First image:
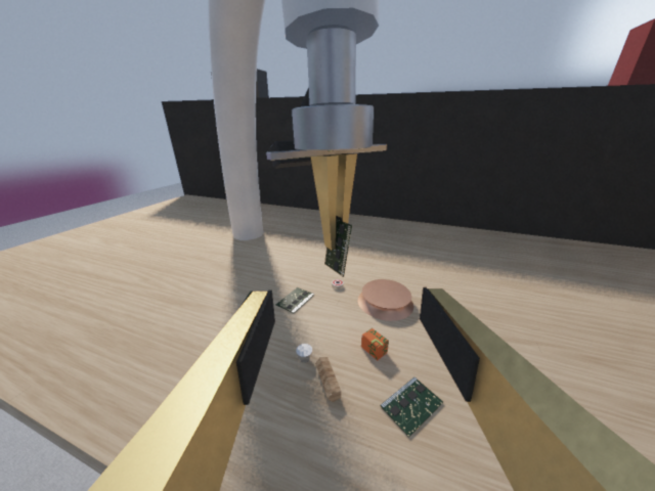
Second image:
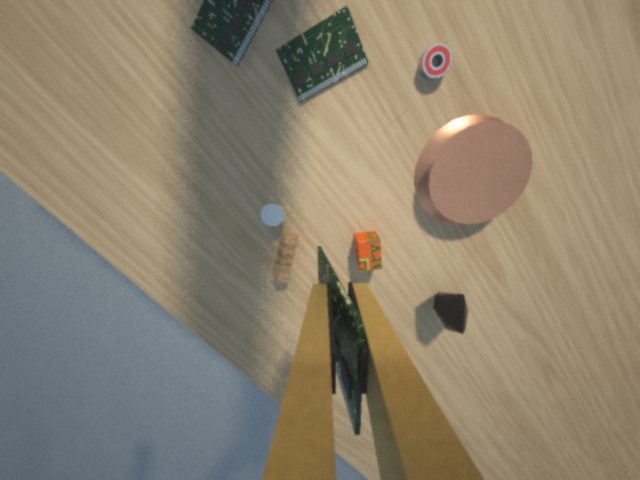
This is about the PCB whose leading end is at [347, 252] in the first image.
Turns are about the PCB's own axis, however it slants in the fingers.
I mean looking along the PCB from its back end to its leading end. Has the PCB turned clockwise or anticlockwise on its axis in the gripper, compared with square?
Anticlockwise

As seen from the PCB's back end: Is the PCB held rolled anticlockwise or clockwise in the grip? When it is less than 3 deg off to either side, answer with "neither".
Anticlockwise
